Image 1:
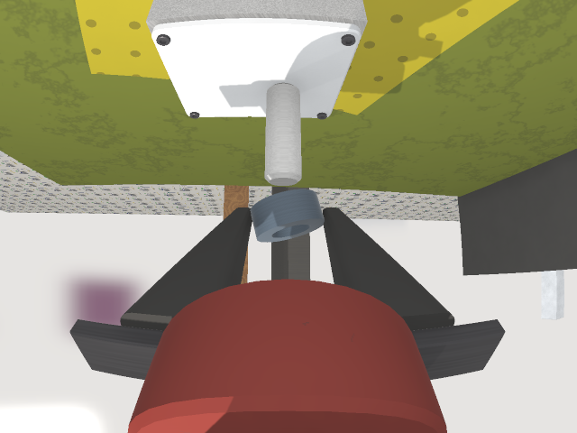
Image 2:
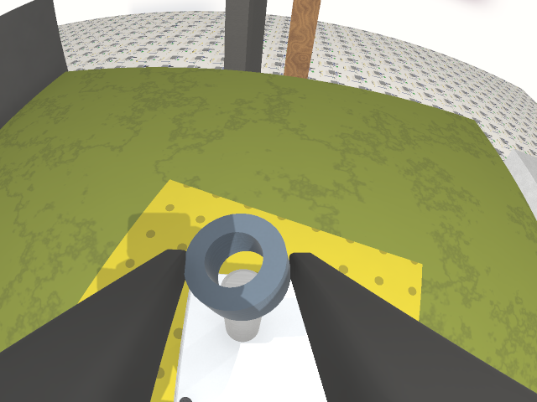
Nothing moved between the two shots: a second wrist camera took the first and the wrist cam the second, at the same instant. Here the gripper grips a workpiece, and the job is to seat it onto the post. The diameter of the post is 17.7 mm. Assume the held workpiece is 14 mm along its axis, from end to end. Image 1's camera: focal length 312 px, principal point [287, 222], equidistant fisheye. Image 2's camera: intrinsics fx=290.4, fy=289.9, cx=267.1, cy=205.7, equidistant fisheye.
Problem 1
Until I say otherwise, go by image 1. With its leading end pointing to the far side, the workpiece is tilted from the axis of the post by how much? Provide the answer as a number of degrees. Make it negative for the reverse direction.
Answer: 6
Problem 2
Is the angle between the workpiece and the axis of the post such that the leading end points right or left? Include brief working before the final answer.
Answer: Leading end at [283, 203]
10 mm back along its center line: [289, 223]
If it were straight, that would be at [283, 224]
The difference has a component of 5.3 px right
At about 2.17 px/mm, that's 5.3 / 2.17 = 2.4 mm
Its rear end leans asin(2.4 / 10) = 14° that way, so its leading end points left
So: left
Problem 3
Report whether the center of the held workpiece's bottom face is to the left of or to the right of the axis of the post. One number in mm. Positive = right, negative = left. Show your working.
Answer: Leading end at [283, 203], post at [283, 182]
Gap along the axis ≈ 10.6 mm
Pushed straight on, it lands at [283, 181]
Its miss has a component of 0.4 px right
Scale that way ≈ 2.1 px/mm
Offset = 0.4 / 2.1 = 0.2 mm
So: 0.2
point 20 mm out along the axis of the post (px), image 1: [283, 223]
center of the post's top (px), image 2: [243, 287]
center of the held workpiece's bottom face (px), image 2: [243, 275]
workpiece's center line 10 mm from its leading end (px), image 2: [236, 263]
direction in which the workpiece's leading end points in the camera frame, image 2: [0.16, 0.56, 0.81]
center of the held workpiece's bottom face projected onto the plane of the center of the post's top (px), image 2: [243, 287]
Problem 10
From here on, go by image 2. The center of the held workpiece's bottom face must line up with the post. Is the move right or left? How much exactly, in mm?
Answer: 0.2 mm right
